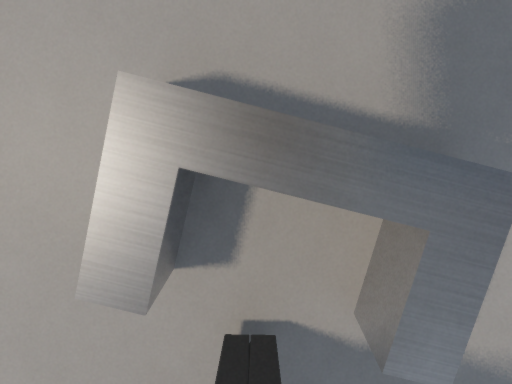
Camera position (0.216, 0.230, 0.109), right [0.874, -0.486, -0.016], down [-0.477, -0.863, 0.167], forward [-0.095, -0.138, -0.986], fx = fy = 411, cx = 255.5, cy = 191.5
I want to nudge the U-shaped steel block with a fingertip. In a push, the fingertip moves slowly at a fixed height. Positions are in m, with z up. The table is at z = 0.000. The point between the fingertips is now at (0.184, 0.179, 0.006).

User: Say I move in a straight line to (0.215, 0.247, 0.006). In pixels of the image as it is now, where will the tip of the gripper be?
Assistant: (225, 61)

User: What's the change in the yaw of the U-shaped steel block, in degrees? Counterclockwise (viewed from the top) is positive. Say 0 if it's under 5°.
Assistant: -23
